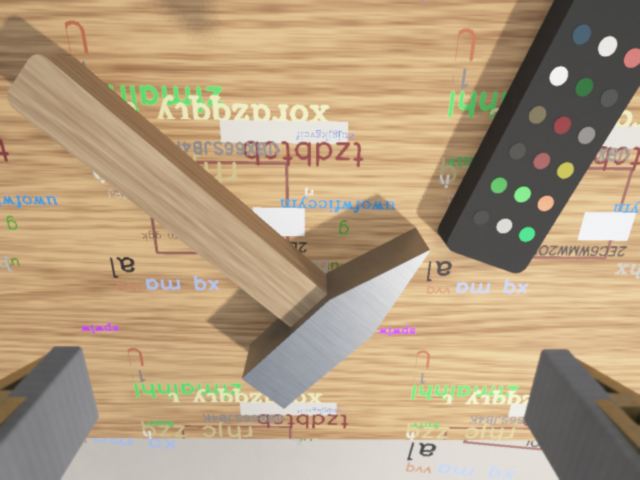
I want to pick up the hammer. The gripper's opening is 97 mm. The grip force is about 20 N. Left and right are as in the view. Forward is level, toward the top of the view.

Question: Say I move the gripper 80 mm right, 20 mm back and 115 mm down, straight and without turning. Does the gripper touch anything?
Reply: Yes

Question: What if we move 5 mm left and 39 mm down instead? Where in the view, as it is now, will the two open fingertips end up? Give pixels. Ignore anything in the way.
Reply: (137, 293) and (453, 296)

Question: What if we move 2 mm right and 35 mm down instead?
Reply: (156, 300) and (481, 302)

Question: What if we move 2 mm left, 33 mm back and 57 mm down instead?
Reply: (180, 347) and (437, 348)

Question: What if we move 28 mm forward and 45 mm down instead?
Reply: (148, 200) and (476, 204)
